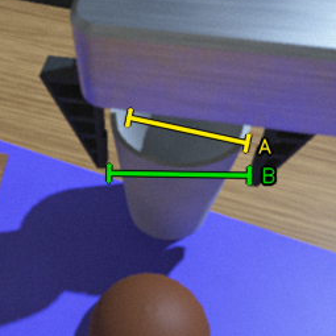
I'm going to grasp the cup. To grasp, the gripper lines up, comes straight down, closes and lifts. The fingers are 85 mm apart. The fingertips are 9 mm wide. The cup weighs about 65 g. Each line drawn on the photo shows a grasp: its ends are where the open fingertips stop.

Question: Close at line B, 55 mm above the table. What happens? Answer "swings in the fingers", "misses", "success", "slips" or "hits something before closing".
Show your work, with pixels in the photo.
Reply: Open fingertips: [109, 173] and [249, 175]
Way in: clear.
The fingers overlap it by 31 mm from their tips.
Width at the pads: 72 mm
Once gripped, the pads press on it about 5° from head-on.
Weight: about 65 g
Center of mass: [172, 170], 17 mm horizontally from the middle of where it's gripped
The pads can hold that.
Answer: success
